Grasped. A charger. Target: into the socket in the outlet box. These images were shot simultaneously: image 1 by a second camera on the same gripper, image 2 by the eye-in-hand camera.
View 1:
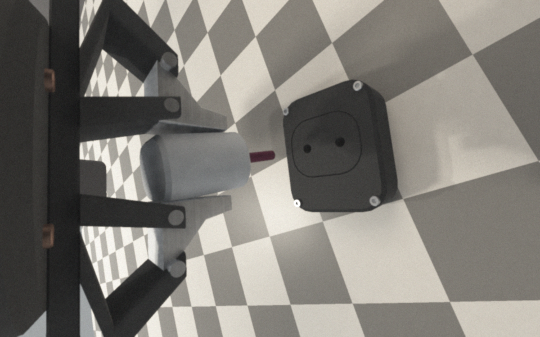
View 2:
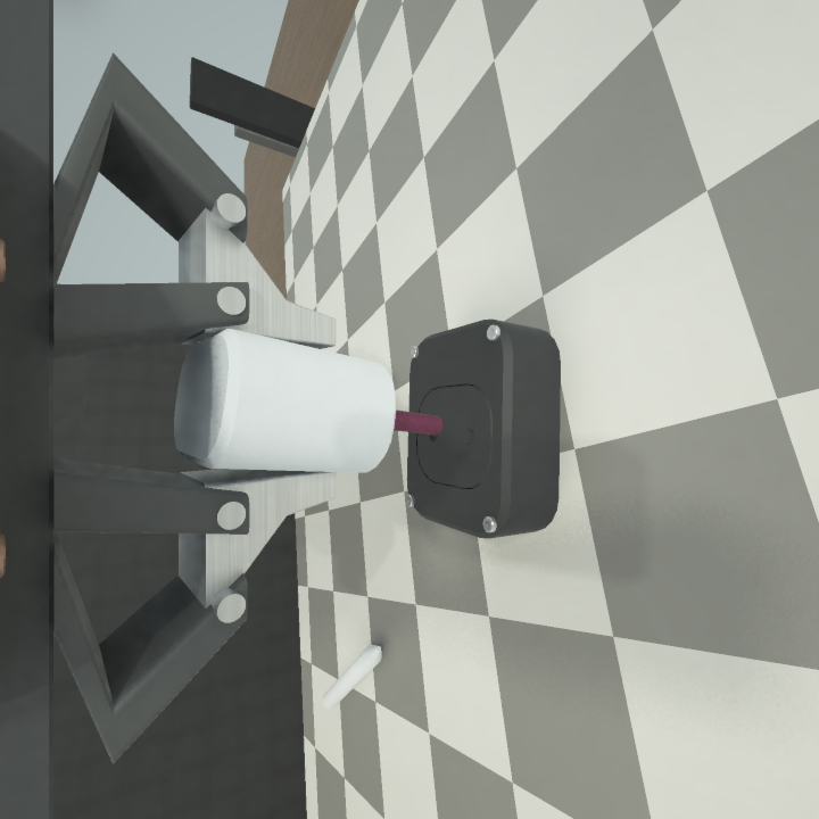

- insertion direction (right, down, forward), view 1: [0.65, -0.03, 0.76]
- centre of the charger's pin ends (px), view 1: (260, 157)
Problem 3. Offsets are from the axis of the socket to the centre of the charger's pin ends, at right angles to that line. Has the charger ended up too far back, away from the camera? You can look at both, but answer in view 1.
Yes
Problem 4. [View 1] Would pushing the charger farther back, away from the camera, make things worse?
Yes
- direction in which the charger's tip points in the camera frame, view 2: [0.75, 0.12, 0.65]
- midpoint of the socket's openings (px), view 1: (322, 145)
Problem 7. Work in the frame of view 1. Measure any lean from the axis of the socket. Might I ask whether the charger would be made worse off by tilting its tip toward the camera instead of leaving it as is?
Yes
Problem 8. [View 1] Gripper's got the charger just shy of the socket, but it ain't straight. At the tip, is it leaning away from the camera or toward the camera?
Toward
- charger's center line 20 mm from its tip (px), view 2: (341, 415)
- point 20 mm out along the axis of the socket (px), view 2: (395, 434)
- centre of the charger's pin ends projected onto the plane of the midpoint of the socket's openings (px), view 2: (493, 426)
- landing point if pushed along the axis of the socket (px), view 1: (292, 157)
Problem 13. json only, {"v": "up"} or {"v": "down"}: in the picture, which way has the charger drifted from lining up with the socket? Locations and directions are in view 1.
{"v": "down"}
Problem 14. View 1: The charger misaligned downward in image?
Yes
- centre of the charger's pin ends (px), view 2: (411, 424)
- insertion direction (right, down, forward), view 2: [0.85, 0.04, 0.53]
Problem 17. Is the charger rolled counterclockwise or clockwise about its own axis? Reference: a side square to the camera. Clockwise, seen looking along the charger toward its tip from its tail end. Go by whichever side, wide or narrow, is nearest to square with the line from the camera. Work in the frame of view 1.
counterclockwise
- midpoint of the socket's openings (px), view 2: (450, 435)
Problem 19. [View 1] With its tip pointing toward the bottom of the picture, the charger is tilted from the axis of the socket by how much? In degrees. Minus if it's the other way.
-6
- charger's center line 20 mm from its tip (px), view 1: (224, 162)
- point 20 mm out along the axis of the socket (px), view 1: (301, 144)
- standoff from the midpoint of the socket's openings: 26.8 mm
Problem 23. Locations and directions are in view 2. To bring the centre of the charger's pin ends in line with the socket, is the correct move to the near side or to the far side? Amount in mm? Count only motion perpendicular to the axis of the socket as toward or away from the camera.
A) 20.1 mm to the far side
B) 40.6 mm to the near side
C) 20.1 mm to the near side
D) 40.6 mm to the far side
A
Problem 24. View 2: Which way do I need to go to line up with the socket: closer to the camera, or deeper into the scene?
Deeper into the scene.
